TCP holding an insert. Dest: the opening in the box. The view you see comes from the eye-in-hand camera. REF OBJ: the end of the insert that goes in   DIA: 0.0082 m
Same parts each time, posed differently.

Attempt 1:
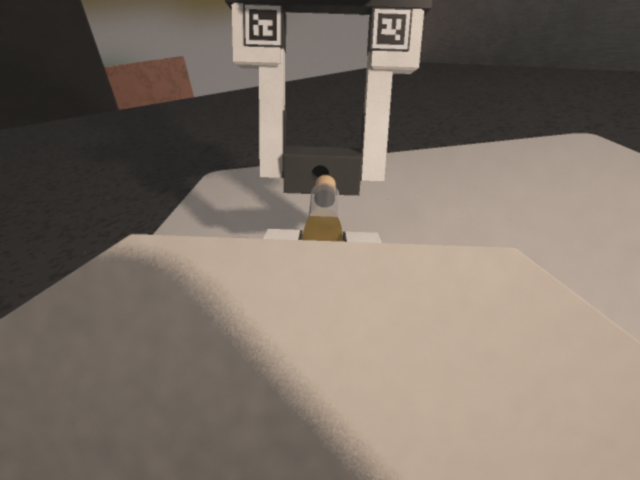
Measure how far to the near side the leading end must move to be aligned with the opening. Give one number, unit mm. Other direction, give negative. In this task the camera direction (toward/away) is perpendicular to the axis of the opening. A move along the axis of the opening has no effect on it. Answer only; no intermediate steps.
-3.6
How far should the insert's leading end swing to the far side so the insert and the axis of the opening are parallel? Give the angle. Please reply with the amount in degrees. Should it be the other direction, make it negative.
12
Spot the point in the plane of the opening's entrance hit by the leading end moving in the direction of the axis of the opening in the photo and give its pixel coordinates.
(325, 166)

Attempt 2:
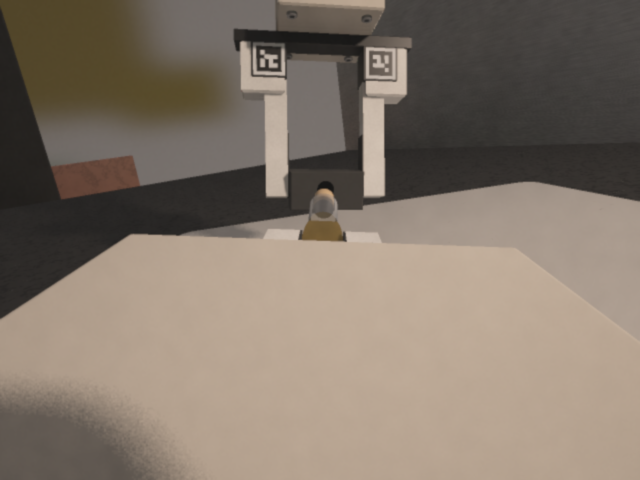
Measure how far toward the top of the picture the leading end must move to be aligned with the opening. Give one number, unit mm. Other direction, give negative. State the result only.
0.1
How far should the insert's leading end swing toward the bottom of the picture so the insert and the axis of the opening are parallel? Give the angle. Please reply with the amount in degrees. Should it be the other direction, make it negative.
15
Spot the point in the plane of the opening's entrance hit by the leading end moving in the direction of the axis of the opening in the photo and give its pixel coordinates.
(316, 189)

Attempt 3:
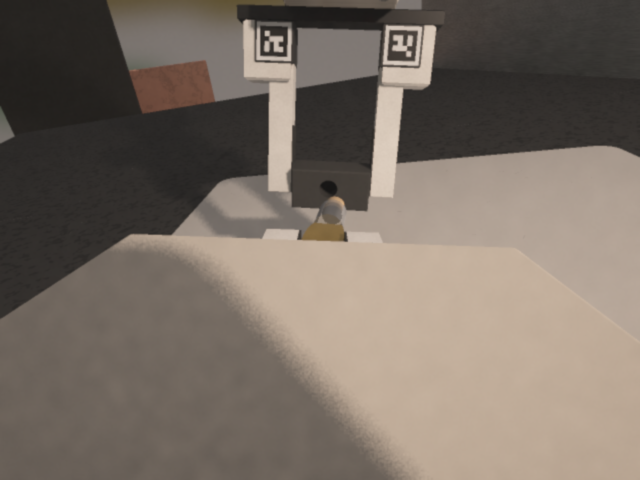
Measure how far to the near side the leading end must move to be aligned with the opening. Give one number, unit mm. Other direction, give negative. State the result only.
0.2
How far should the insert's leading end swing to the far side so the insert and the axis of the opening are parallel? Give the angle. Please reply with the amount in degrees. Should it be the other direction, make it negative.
-3
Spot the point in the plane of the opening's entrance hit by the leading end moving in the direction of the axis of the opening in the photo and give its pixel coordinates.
(336, 190)

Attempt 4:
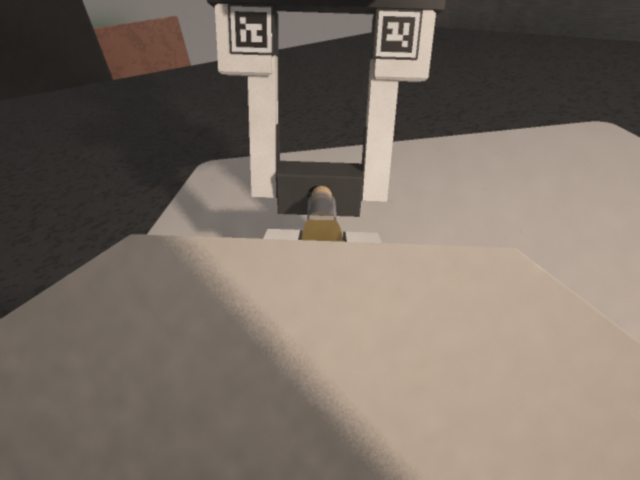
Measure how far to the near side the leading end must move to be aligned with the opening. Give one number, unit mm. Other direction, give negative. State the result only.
-1.7
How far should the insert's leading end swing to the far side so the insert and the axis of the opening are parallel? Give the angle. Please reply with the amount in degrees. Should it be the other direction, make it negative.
-1
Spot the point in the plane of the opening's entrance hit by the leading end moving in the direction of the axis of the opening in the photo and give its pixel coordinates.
(321, 191)

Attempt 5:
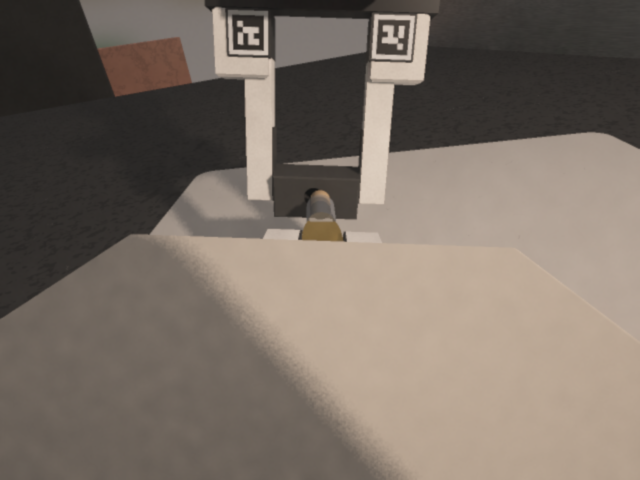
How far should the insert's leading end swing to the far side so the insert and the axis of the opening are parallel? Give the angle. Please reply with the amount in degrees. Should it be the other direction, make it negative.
-2
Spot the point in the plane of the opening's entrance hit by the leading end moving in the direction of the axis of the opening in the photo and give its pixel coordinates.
(320, 197)

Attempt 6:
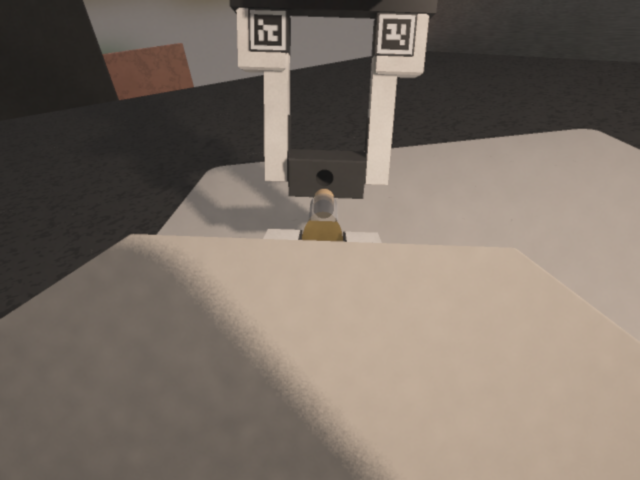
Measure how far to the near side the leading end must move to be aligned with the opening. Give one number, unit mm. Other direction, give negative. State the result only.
0.0
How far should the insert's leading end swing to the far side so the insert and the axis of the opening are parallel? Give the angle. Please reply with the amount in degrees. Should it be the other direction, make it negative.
0
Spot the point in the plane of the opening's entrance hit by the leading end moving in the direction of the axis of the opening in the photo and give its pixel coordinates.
(324, 177)

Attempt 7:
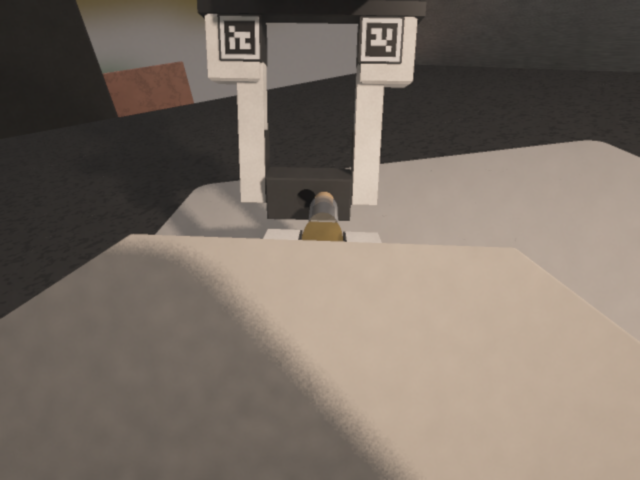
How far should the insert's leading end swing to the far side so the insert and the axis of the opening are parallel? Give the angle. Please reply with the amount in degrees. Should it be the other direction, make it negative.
0
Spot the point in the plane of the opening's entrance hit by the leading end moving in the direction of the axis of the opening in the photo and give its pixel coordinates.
(324, 198)

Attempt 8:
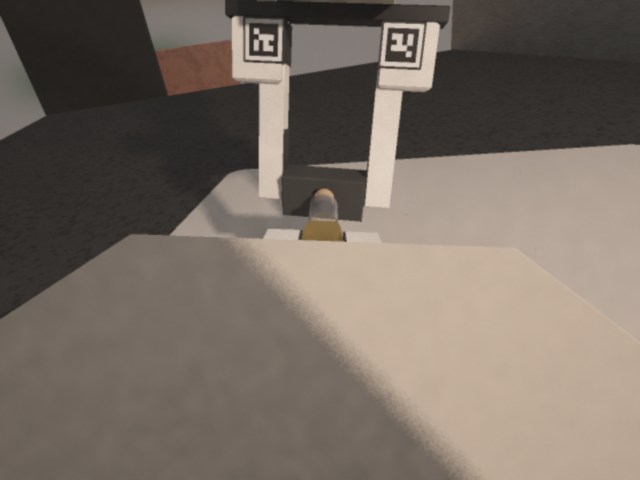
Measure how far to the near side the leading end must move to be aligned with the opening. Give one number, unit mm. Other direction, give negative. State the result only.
-3.9
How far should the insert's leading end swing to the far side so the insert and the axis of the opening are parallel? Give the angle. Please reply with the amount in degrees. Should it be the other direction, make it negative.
-2
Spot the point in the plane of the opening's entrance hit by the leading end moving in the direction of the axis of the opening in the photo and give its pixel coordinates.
(326, 191)
